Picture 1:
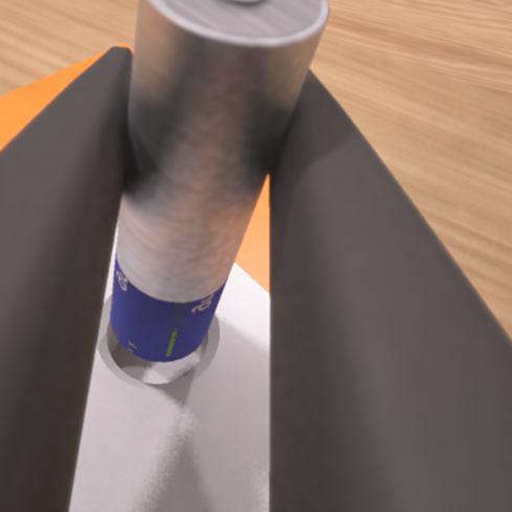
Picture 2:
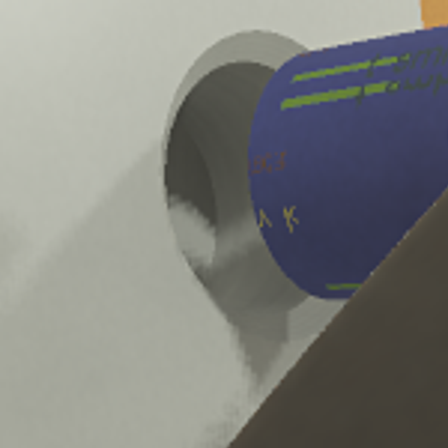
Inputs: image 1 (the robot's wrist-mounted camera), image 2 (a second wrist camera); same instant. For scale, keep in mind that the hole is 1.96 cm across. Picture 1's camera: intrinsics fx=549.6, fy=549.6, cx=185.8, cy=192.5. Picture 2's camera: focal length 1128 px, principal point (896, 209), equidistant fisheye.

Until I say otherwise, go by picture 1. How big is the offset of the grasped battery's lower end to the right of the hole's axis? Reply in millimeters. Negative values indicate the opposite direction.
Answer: +0.2

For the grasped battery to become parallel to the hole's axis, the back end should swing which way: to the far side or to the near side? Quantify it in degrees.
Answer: Near side, 1°

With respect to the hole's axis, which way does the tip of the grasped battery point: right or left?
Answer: Left

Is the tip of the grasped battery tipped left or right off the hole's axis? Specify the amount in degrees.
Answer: Left, 4°
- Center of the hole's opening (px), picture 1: (158, 328)
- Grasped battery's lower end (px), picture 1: (160, 315)
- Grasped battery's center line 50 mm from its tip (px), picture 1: (208, 106)
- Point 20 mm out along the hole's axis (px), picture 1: (162, 272)
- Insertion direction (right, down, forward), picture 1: [-0.08, 0.64, 0.76]
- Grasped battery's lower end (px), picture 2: (325, 175)
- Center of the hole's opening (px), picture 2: (276, 184)
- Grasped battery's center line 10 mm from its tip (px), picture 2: (435, 161)
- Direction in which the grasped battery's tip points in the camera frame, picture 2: [-0.98, 0.08, 0.17]
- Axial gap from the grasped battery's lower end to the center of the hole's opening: 5.1 mm
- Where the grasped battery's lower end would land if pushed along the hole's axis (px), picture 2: (278, 184)
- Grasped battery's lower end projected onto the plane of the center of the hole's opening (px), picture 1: (159, 328)
